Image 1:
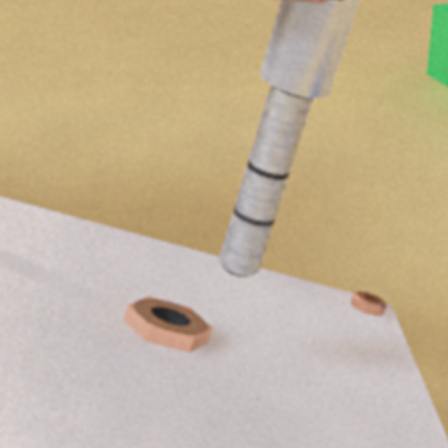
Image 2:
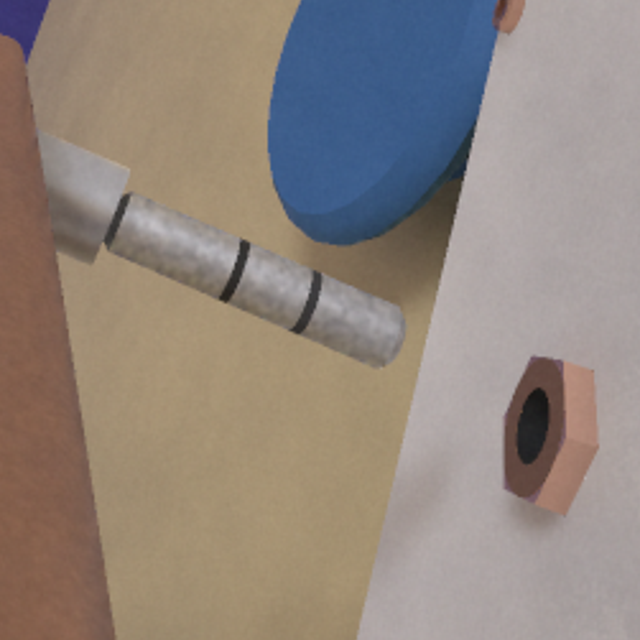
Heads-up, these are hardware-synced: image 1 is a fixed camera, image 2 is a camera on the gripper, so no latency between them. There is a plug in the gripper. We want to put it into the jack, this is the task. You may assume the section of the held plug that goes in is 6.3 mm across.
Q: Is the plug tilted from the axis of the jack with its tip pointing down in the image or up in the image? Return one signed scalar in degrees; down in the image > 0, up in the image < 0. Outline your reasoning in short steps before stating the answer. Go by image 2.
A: Tip at (395, 341)
30 mm back along its center line: (110, 217)
If it were straight, that would be at (102, 240)
The difference has a component of 24.4 px up in the image
At about 10.17 px/mm, that's 24.4 / 10.17 = 2.4 mm
Its back end leans asin(2.4 / 30) = 5° that way, so its tip points down in the image
=> 5
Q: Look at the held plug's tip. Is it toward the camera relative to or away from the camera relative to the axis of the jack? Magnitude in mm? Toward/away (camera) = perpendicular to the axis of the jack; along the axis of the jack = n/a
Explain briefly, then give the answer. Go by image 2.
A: Image 2: tip at (395, 341), jack at (532, 426)
Image 1: tip at (237, 270), jack at (170, 316)
Let g be the gap along the axis, d the offset away from image 2's camera, and s the offset downward in image 2
s ≈ -3.2 mm
In image 2 it looks 13.1 mm out along the axis: 0.93 g + 0.37 d + 0.01 s = 13.1
In image 1 it looks 7.4 mm across the axis (right is positive): 0.99 d - 0.14 s = 7.4
Solving: g = 11.3 mm, d = 7.0 mm
=> 7.0 mm away
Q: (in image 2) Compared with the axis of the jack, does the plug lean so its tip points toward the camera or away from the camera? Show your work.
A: If it were straight, the plug would be seen about 75° from end-on
It's seen about 73° from end-on
Its back end leans 75 - 73 = 2° toward the camera, so its tip points away from the camera
=> Away
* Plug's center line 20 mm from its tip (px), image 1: (274, 148)
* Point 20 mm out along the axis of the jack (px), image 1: (209, 197)
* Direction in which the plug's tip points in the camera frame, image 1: [-0.25, 0.79, 0.56]
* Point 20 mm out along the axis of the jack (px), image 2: (313, 350)
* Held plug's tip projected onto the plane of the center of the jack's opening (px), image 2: (511, 380)
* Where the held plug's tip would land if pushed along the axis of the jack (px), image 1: (214, 336)
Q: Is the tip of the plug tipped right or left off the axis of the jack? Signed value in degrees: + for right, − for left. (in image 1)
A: 2
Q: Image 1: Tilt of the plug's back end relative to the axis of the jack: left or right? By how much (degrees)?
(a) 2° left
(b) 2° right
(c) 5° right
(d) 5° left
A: a
